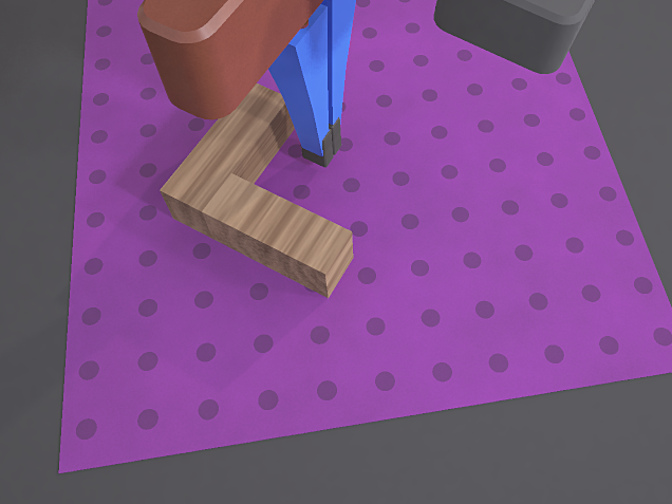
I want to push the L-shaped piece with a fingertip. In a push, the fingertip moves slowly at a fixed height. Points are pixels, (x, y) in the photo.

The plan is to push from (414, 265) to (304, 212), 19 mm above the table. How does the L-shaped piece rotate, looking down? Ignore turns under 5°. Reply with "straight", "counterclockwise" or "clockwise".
straight
